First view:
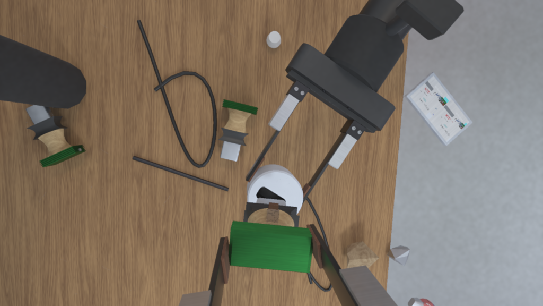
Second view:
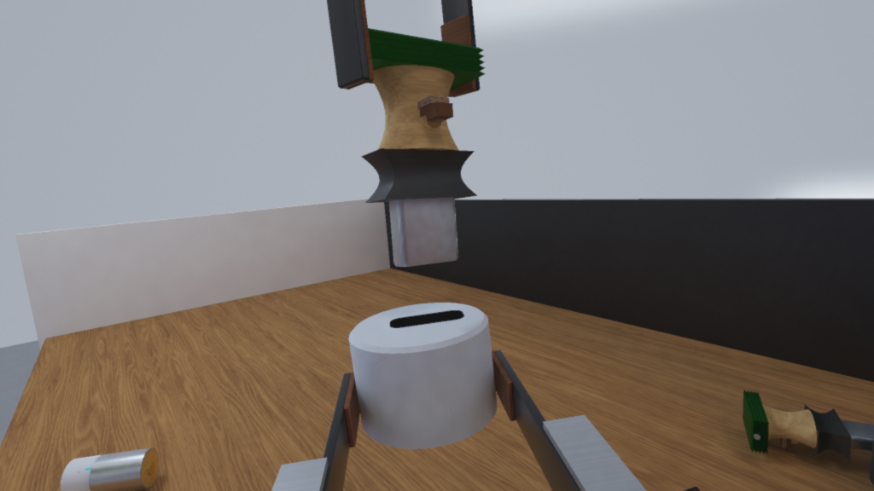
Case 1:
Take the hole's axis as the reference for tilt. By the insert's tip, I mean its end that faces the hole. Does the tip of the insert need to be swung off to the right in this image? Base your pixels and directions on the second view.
Yes.
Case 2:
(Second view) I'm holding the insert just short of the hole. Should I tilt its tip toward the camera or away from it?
Away from the camera.
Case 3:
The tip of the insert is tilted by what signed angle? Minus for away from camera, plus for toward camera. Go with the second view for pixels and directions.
+6°
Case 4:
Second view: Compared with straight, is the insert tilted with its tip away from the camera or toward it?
It's tilted with its tip toward the camera.
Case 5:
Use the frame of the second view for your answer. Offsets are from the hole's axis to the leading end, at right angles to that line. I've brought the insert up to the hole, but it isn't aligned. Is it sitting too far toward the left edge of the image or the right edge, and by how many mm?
The right edge, 3.1 mm
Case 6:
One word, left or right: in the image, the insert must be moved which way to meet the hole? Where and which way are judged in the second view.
left
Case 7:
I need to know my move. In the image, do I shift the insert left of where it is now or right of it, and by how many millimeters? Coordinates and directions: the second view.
Left of it, 3.1 mm
